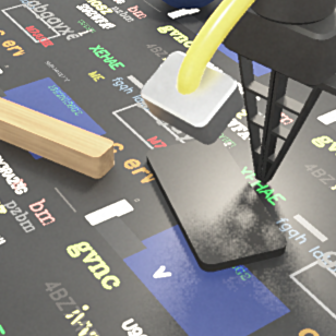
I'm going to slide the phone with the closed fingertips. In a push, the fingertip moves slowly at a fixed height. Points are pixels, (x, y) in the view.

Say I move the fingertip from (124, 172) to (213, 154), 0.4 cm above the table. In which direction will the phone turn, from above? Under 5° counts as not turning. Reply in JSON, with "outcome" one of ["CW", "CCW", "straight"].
{"outcome": "CW"}
